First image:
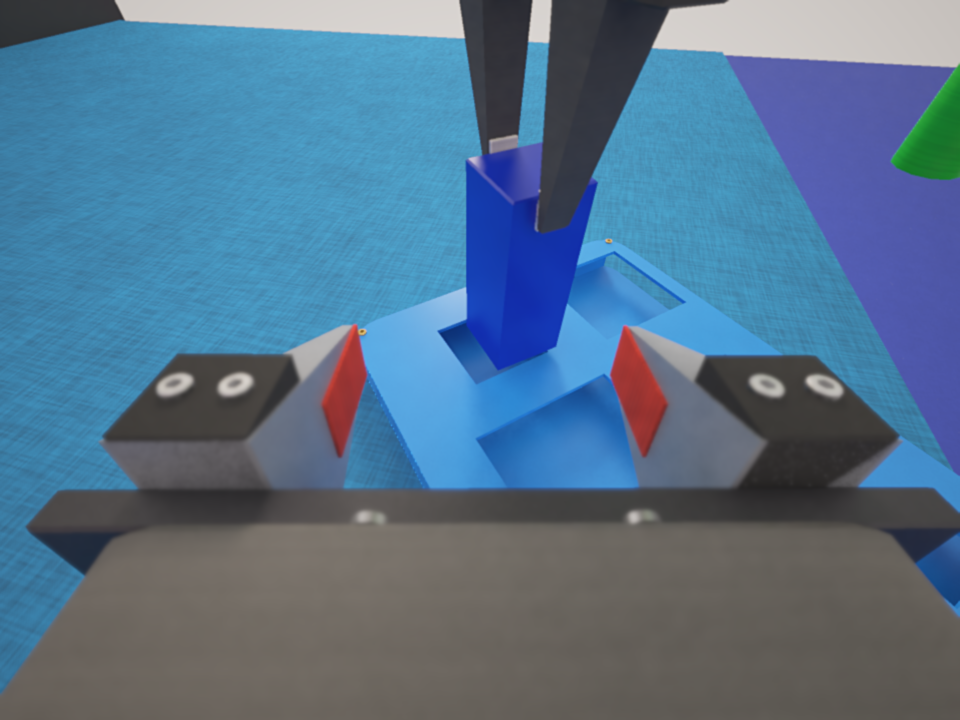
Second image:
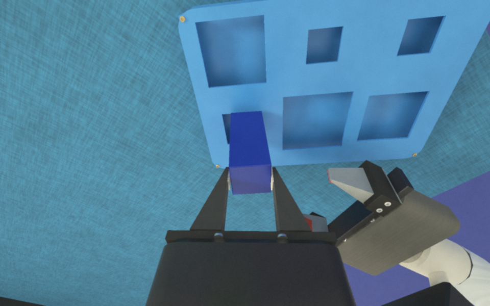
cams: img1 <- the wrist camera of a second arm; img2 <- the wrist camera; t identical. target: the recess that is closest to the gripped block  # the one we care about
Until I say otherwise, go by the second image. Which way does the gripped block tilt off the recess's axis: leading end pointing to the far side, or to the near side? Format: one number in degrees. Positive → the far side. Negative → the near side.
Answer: 0

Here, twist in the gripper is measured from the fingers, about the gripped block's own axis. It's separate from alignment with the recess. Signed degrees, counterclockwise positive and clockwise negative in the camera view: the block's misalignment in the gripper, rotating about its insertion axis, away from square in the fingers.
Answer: 2°

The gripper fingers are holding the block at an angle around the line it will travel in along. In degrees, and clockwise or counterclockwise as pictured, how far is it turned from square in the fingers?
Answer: 2 degrees, counterclockwise

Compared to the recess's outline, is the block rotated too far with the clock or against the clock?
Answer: with

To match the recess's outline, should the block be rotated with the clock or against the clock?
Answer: against

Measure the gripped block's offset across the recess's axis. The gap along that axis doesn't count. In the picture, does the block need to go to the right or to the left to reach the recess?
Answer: It needs to go to the left.

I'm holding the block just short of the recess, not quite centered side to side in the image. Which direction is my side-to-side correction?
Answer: Leftward.

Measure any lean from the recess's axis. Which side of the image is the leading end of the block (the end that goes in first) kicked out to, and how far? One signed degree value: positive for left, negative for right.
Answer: 3°

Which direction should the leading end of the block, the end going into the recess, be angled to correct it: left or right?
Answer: right

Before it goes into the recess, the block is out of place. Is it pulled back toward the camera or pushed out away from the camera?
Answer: Pulled back

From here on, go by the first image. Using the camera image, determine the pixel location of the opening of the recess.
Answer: x=491, y=341

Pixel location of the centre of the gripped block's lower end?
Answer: x=510, y=336

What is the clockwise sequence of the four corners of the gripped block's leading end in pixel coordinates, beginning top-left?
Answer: x=468, y=326, x=520, y=307, x=554, y=347, x=498, y=370

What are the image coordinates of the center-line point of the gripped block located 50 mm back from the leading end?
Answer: x=521, y=242

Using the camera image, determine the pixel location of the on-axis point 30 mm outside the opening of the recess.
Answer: x=492, y=289

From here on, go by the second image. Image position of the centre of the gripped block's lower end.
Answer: x=246, y=124

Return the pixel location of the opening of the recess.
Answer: x=242, y=128

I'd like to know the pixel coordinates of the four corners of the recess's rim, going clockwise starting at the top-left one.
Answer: x=221, y=114, x=259, y=111, x=261, y=142, x=227, y=144

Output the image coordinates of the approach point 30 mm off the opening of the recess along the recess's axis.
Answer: x=241, y=146

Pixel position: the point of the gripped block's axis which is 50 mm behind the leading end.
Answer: x=249, y=157

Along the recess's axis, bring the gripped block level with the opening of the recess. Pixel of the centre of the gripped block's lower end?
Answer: x=247, y=122

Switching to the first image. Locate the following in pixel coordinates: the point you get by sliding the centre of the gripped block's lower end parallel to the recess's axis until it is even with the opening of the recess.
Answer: x=509, y=342
